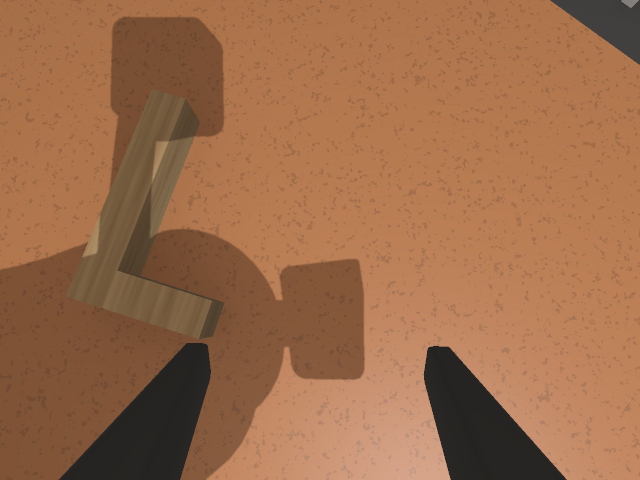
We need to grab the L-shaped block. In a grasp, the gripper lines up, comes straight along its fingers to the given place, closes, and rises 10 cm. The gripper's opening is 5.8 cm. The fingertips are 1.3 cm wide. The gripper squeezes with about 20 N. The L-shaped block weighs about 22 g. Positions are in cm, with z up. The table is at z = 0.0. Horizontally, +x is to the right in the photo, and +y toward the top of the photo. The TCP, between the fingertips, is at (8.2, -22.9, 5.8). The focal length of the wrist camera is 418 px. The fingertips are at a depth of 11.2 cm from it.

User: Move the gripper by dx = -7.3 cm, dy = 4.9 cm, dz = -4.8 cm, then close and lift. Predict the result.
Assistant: It's held firmly, and lifts cleanly.
